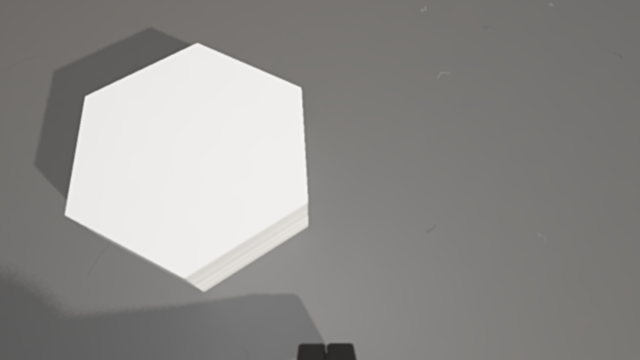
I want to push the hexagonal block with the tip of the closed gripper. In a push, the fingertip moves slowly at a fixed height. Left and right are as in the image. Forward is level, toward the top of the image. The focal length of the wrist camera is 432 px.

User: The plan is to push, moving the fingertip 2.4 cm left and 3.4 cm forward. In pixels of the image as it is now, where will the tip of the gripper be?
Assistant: (234, 216)

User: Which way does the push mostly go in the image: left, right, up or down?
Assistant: up

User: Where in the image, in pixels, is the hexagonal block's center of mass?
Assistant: (200, 163)

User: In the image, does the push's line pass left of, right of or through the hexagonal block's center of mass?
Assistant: Through it

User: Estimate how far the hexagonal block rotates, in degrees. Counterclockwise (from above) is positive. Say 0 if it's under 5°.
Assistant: 0
